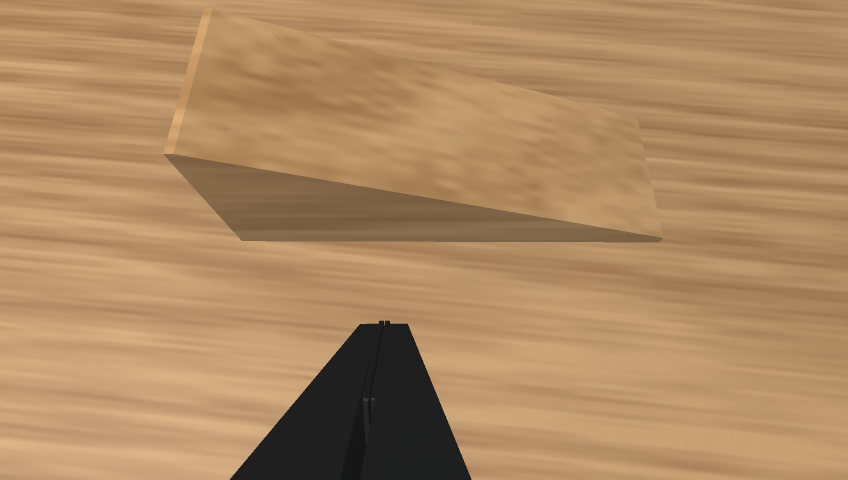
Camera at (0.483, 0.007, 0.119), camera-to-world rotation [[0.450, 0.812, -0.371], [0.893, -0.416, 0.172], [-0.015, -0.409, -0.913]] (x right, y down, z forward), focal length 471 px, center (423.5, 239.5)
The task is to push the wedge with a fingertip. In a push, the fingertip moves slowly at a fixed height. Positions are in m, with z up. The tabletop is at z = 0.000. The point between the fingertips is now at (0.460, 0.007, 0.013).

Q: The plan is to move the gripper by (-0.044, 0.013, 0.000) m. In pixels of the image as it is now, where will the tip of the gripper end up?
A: (359, 182)

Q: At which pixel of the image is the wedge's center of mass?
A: (386, 150)

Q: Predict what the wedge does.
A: It slides, and turns clockwise by about 10° (seen from above).
